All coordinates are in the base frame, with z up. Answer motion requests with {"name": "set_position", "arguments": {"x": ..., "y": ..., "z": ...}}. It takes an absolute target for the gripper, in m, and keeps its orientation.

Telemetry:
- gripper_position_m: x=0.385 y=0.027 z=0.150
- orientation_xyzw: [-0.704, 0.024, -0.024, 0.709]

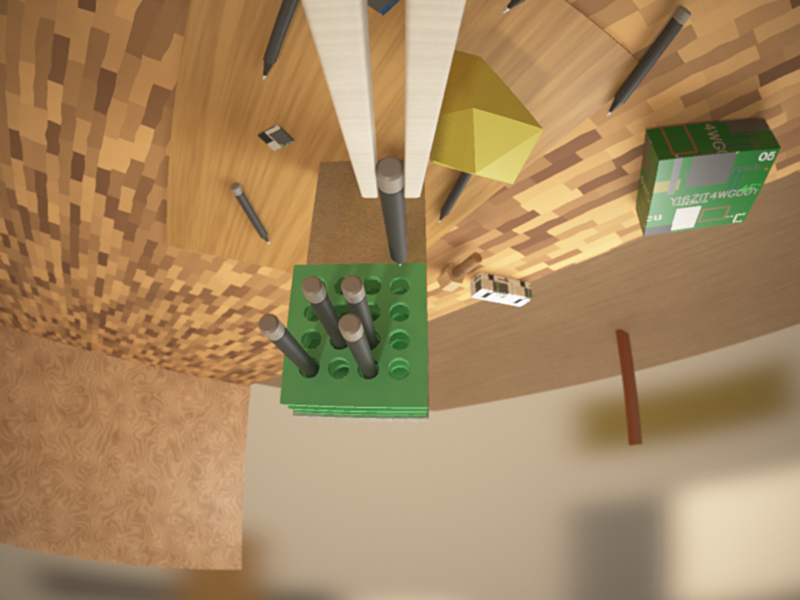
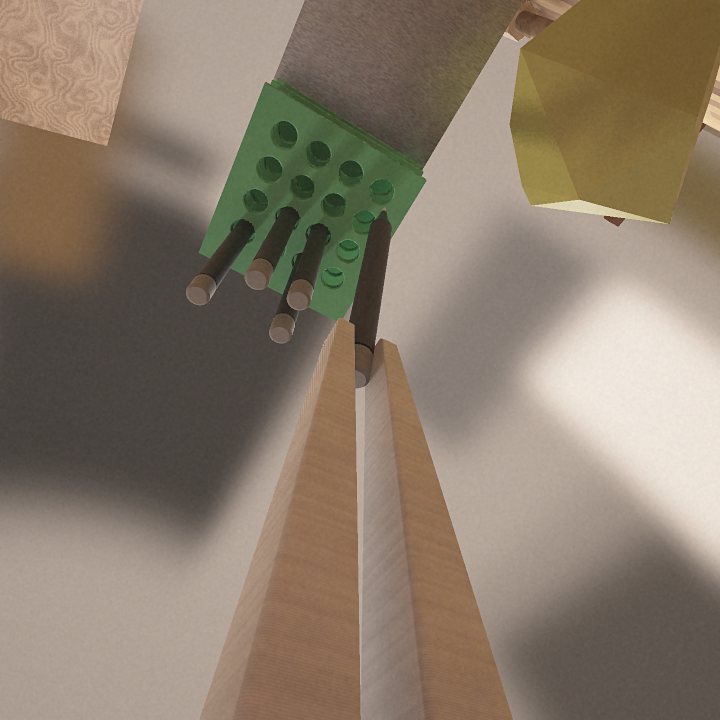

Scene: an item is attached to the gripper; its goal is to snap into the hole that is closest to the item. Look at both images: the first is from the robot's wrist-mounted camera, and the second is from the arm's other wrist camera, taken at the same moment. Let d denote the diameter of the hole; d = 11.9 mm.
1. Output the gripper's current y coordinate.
0.027 m
